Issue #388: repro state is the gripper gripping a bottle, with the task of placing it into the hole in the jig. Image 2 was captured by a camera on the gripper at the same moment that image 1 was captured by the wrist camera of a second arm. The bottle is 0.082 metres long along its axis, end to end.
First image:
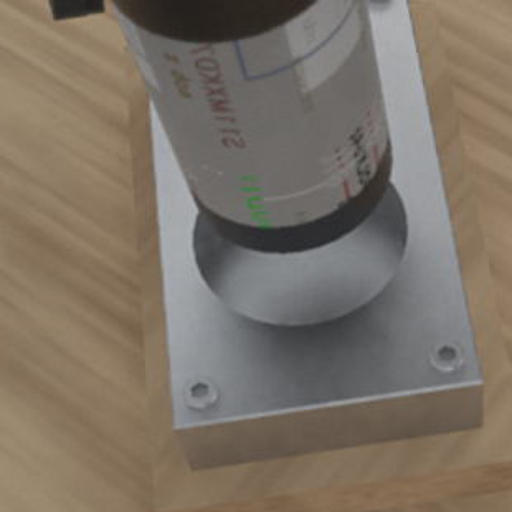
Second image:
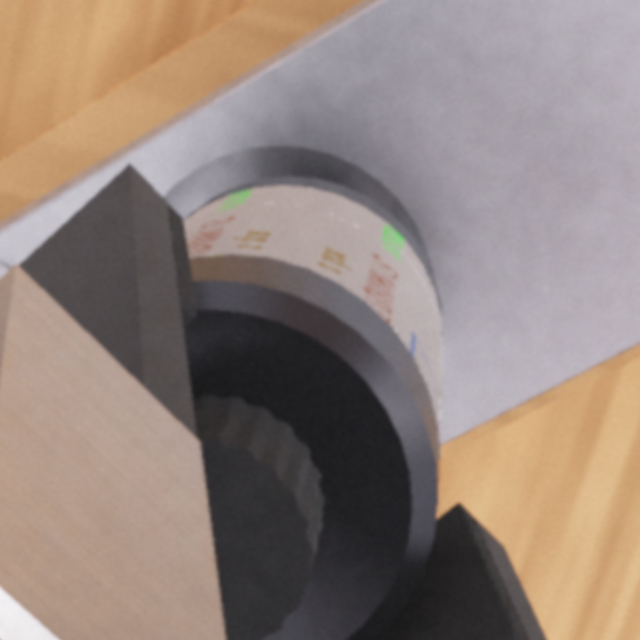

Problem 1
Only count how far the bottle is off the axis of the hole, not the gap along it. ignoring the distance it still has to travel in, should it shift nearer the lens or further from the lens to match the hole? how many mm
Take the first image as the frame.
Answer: nearer the lens, 2.5 mm
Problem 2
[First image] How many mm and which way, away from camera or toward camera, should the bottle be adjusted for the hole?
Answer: 2.5 mm toward the camera.
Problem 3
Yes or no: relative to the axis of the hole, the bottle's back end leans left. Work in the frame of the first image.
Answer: yes
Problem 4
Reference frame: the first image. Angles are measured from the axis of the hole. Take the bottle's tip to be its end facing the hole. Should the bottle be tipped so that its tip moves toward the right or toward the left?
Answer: Its tip should move toward the left.
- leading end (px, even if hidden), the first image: x=292, y=172
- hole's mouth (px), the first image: x=299, y=231
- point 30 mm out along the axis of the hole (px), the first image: x=280, y=129
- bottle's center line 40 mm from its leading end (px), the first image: x=247, y=18
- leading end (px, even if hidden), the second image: x=291, y=322
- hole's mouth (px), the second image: x=277, y=299
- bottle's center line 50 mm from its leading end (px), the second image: x=242, y=434
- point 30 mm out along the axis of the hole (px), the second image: x=262, y=362
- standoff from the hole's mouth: 14.7 mm
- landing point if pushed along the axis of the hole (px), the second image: x=296, y=294
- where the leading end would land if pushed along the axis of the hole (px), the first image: x=301, y=220
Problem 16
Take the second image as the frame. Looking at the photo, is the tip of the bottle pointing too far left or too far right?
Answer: It's pointing too far right.
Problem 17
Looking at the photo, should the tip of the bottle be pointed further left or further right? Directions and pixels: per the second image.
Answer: It should be pointed further left.
